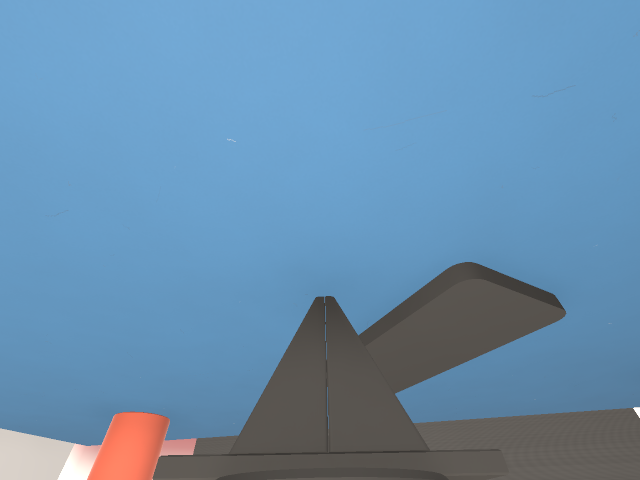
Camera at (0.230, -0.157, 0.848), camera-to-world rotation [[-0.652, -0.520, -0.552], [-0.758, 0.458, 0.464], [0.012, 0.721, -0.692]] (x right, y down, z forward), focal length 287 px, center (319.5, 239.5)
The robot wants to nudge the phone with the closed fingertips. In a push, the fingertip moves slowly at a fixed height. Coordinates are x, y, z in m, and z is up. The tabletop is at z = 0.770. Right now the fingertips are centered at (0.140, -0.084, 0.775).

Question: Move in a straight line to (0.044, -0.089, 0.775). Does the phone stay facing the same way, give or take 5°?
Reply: Yes

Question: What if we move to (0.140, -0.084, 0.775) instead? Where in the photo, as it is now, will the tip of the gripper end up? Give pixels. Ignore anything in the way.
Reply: (324, 299)

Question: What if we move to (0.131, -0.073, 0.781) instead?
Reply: (318, 326)
